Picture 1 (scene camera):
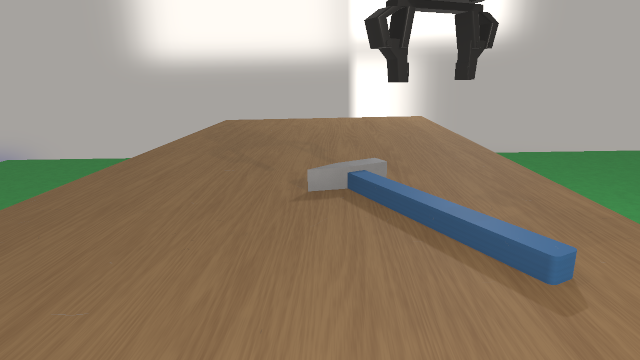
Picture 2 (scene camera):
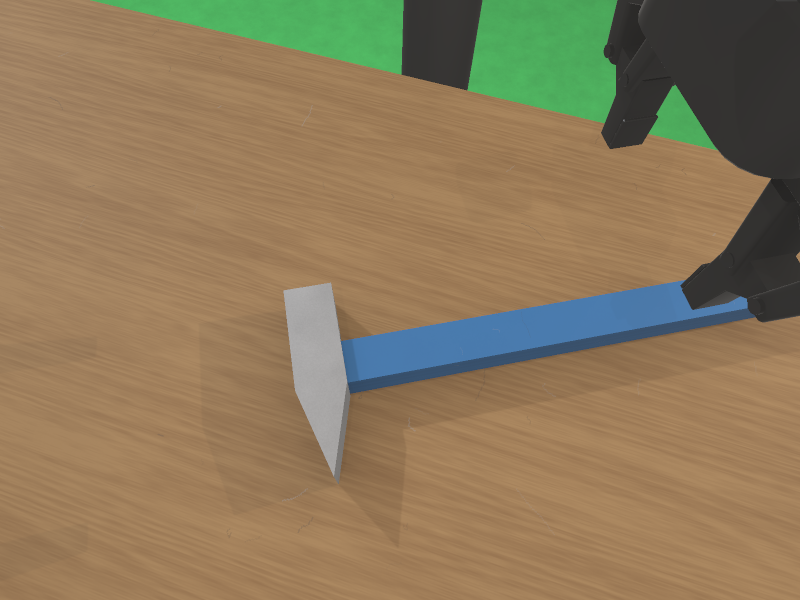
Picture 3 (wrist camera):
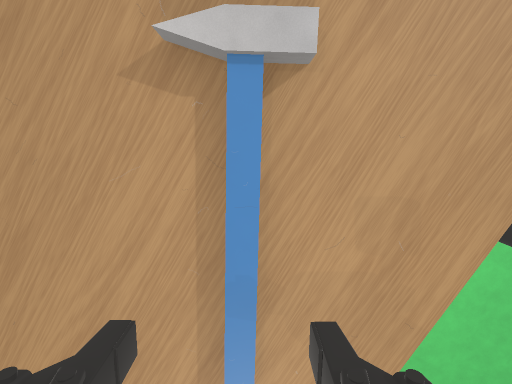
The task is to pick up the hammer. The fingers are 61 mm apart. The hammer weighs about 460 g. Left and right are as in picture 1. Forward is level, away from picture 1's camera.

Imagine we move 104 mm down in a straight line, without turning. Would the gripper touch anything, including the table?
No
